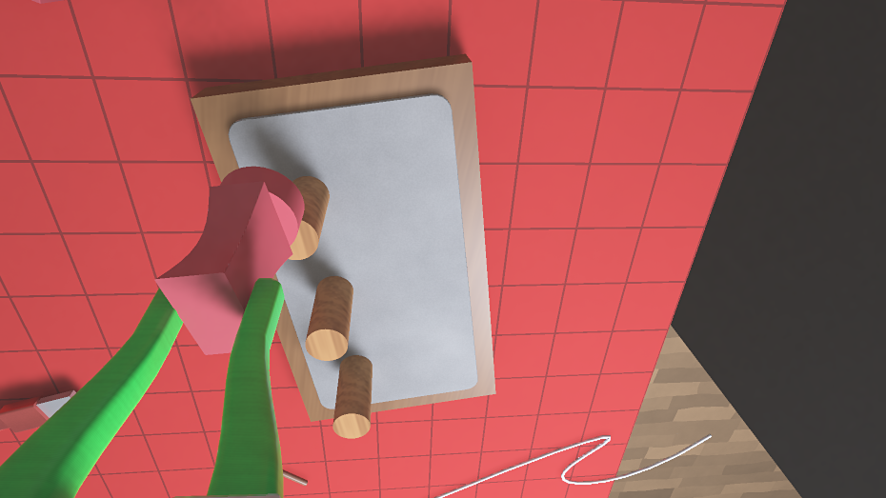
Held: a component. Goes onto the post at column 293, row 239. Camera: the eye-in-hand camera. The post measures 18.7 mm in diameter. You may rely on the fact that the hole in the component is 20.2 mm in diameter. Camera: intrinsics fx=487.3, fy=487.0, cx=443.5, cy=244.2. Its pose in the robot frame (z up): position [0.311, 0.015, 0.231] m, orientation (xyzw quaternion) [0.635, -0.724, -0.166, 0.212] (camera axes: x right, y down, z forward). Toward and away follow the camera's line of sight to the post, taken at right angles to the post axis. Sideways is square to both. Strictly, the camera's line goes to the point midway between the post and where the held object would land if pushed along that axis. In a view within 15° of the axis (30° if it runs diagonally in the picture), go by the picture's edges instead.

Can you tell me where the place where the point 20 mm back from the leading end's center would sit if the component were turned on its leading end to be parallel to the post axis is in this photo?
(246, 233)

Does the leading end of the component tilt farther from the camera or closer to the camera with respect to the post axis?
closer

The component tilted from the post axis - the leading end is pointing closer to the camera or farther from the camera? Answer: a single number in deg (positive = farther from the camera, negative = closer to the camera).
-10

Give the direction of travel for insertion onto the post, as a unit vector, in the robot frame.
[0.00, 0.00, -1.00]

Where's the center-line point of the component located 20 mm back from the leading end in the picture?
(244, 243)

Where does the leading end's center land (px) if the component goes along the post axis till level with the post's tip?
(279, 167)

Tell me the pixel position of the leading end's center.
(262, 201)

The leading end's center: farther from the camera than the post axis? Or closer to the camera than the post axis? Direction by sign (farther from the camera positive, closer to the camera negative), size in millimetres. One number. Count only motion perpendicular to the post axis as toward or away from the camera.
-26

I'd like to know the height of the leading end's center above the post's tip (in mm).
28

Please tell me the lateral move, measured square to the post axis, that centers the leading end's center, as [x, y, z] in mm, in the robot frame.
[-29.6, 2.8, 0.0]

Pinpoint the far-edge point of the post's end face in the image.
(286, 258)

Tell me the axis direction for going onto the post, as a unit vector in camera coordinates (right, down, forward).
[-0.10, -0.51, 0.85]

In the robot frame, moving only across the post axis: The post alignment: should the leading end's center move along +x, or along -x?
-x

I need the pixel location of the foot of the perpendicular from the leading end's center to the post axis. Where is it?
(280, 280)
